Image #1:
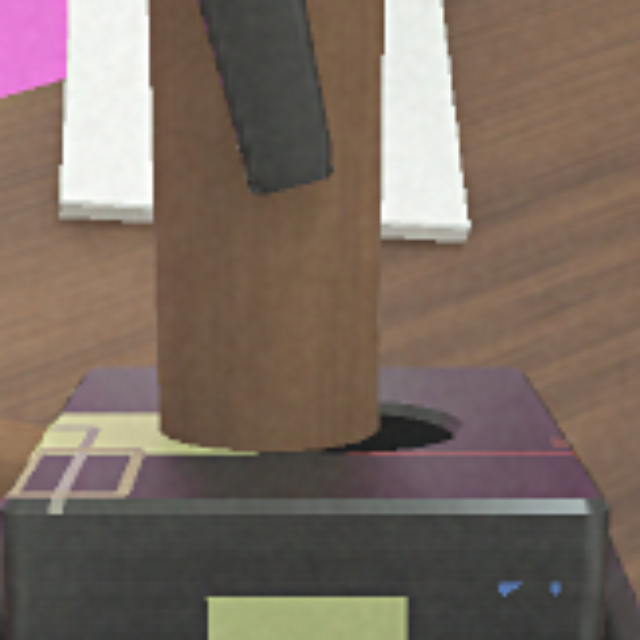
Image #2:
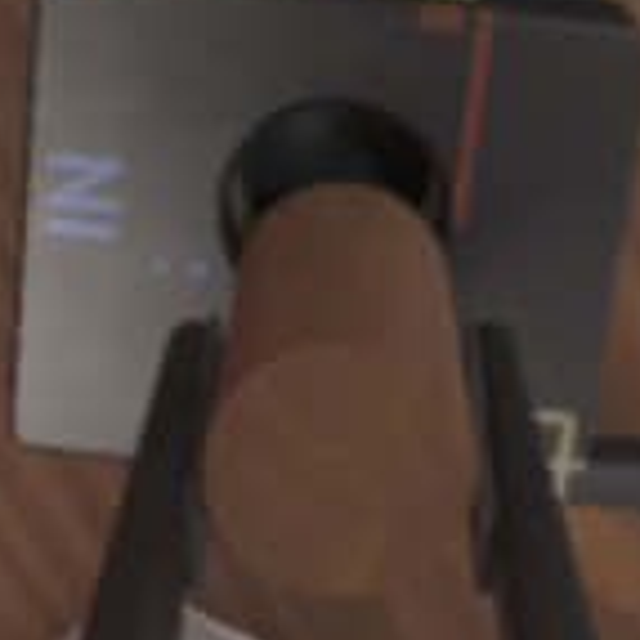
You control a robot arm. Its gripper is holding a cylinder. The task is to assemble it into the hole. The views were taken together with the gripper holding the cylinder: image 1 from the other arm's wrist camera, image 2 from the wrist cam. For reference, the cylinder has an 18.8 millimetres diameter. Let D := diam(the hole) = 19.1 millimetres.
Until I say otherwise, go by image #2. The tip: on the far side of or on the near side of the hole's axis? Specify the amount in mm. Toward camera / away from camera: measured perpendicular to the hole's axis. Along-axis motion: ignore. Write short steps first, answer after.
Image #2: tip at x=341, y=285, hole at x=334, y=214
Image #1: tip at x=269, y=426, hole at x=343, y=424
Let g be the gap along the axis, d the offset away from image #2's camera, and s the offset to the right in image #2
s ≈ 0.7 mm
In image #2 it looks 6.3 mm out along the axis: 0.25 g + 0.97 d - 0.01 s = 6.3
In image #1 it looks -0.2 mm out along the axis: 0.98 g - 0.03 d - 0.21 s = -0.2
Solving: g = 0.1 mm, d = 6.5 mm
Answer: Far side, 6.5 mm
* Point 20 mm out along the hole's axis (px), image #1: x=344, y=188
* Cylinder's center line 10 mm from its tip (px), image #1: x=268, y=309
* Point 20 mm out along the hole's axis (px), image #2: x=333, y=279
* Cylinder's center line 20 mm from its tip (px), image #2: x=341, y=357
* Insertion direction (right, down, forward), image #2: [0.00, -0.35, 0.94]
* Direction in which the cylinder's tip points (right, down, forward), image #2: [0.00, -0.35, 0.94]
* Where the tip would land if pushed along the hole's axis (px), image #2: x=341, y=285
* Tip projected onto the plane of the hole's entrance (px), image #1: x=269, y=428
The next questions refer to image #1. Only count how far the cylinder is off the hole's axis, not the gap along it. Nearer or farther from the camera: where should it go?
farther
